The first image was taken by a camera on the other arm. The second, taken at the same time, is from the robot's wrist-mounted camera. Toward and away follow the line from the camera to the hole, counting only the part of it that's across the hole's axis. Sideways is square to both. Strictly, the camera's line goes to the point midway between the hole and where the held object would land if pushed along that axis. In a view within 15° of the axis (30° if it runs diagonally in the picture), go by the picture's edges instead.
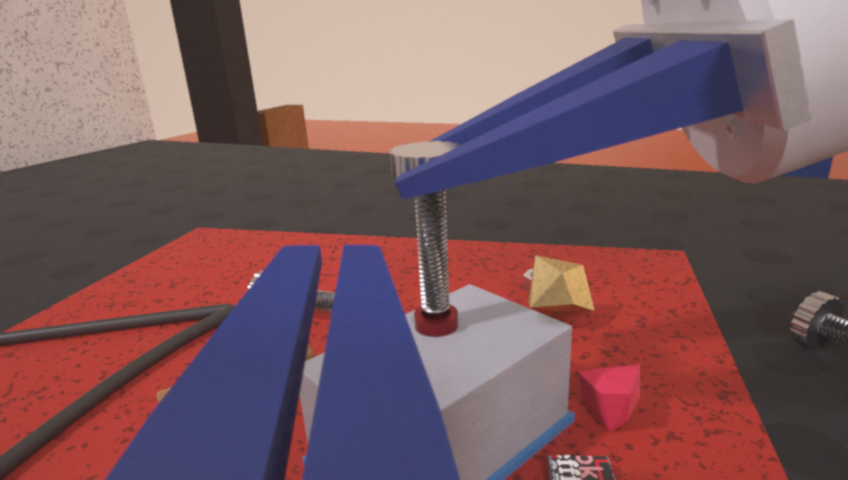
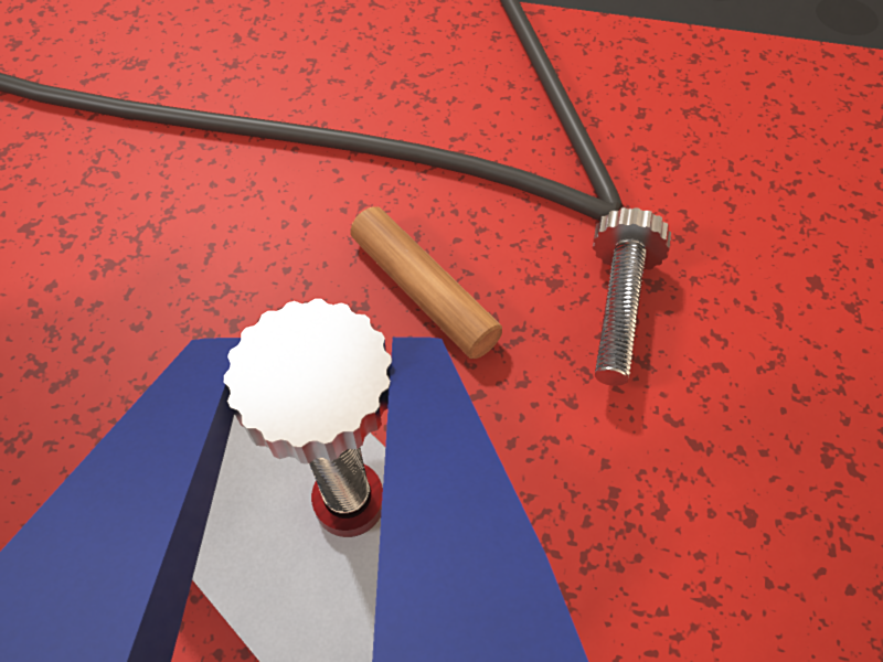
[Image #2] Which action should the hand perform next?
It's lined up and straight, so guide it straight in.
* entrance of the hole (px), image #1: [435, 312]
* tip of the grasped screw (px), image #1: [435, 306]
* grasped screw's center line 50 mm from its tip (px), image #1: [428, 163]
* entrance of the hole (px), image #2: [347, 494]
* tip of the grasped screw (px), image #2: [345, 490]
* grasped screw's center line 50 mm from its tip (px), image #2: [312, 382]
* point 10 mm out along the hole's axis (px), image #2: [342, 478]
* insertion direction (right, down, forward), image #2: [-0.02, 0.52, 0.86]
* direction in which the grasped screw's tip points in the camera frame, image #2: [-0.02, 0.52, 0.86]
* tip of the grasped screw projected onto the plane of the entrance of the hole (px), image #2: [346, 494]
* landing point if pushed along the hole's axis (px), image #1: [435, 312]
